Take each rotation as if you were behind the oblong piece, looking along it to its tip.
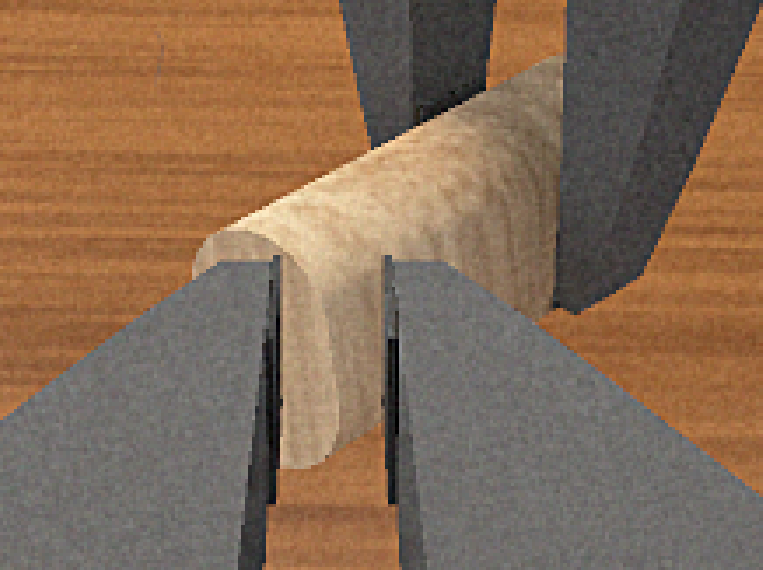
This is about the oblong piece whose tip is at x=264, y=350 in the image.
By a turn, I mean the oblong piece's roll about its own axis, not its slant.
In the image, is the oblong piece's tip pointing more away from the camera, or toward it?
toward

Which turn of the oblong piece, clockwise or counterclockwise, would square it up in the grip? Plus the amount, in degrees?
counterclockwise, 12°
